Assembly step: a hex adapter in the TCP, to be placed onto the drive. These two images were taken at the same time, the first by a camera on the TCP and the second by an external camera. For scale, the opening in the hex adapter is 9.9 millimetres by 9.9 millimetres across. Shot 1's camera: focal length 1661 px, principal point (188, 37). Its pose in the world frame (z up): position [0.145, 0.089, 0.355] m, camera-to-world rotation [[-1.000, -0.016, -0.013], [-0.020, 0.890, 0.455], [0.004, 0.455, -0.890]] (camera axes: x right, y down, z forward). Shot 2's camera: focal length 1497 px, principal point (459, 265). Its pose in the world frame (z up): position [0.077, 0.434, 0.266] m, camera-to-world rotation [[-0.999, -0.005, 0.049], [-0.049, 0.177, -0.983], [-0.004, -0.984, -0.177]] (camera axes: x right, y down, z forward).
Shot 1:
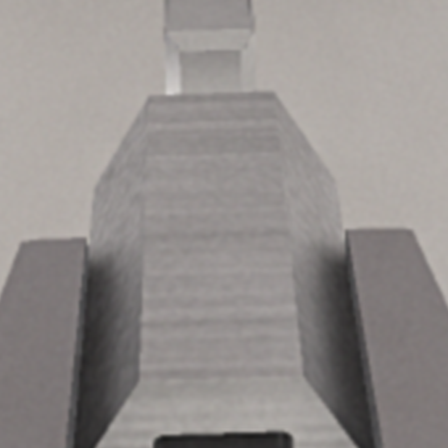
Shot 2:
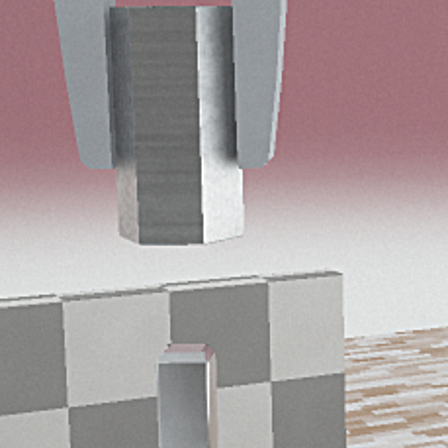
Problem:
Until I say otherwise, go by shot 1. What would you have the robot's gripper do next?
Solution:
It's lined up and straight, so guide it straight on.
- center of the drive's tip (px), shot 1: (210, 77)
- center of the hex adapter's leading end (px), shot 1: (214, 182)
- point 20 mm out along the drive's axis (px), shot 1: (214, 179)
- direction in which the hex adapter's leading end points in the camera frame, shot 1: [0.00, -0.46, 0.89]
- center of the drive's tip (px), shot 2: (185, 348)
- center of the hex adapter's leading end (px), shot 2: (181, 236)
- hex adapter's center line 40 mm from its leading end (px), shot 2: (173, 10)
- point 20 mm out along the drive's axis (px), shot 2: (181, 239)
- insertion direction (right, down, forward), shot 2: [0.00, 0.98, 0.18]
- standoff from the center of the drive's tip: 20.5 mm
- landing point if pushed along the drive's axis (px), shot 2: (185, 348)
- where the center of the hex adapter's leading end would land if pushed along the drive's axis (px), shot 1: (210, 77)
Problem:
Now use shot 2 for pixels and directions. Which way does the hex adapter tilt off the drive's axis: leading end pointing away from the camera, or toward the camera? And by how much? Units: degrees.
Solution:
0°
